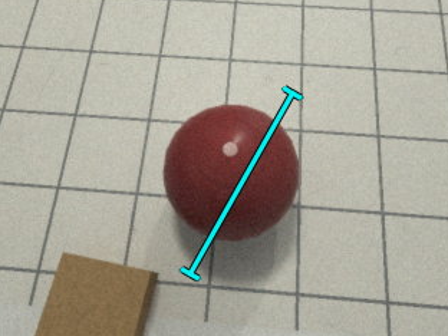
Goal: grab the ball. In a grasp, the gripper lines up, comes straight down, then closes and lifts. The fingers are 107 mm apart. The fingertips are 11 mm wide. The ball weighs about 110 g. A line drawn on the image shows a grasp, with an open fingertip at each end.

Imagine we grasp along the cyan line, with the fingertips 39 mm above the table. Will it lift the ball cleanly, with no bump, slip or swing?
Yes.
